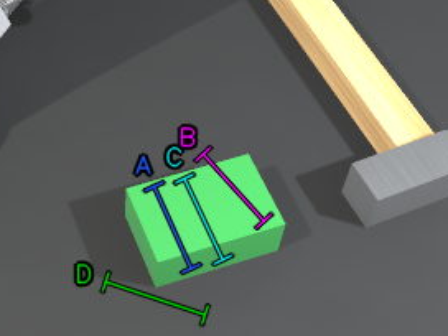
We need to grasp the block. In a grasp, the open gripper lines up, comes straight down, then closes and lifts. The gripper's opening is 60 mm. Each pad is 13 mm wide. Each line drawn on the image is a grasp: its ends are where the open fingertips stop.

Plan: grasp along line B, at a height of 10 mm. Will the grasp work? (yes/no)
no
